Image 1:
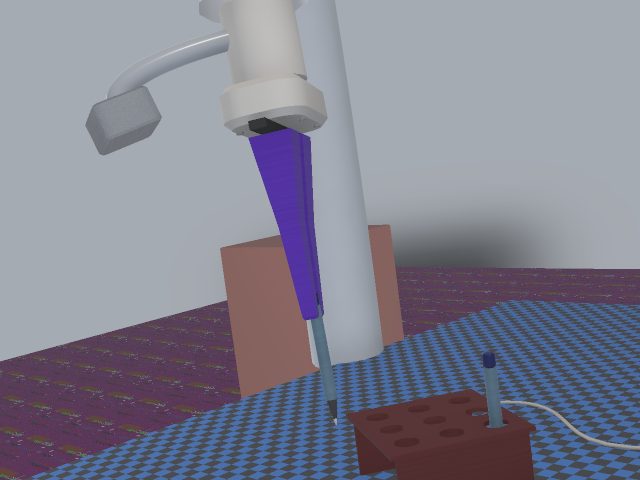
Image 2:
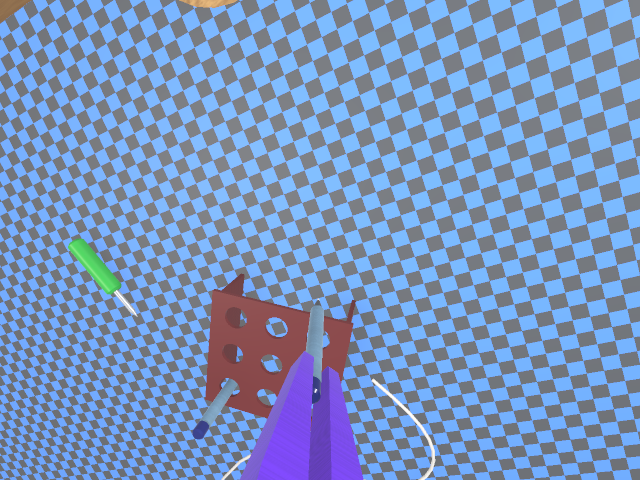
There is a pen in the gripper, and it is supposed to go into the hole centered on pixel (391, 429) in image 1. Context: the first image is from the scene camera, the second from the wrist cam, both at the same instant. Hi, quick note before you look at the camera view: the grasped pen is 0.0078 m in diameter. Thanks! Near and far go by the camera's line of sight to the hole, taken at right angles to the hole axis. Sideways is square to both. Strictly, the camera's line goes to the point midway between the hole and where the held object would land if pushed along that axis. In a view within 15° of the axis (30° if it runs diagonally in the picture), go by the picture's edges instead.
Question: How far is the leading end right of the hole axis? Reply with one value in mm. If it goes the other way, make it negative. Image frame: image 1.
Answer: -34.0
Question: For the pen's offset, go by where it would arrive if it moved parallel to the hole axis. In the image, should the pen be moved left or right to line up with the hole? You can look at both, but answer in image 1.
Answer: Right
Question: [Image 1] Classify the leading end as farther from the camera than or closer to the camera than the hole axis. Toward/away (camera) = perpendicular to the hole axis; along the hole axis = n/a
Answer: farther
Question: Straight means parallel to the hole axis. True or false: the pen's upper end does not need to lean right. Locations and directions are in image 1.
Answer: false
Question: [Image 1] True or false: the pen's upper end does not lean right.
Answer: true
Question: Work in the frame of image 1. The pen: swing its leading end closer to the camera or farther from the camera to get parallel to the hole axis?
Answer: farther
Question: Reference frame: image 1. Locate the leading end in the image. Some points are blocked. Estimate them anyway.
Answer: [336, 424]
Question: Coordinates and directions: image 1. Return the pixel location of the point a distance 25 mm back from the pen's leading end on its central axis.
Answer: [329, 385]
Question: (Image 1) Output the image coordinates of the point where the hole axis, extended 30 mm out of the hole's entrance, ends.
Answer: [385, 381]
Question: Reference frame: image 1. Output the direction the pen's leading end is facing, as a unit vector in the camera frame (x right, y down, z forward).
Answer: [0.18, 0.98, -0.06]
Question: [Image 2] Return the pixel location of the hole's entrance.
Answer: [276, 328]
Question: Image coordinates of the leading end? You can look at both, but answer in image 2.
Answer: [318, 298]
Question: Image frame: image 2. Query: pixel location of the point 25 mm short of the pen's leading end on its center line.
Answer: [316, 319]
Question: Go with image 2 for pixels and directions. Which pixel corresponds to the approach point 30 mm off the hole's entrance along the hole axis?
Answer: [259, 354]
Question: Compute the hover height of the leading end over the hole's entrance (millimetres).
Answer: 1.7
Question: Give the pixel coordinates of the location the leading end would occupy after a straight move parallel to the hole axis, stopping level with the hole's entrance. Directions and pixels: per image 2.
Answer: [318, 297]
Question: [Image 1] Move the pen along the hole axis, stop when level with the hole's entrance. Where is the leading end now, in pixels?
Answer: [336, 427]
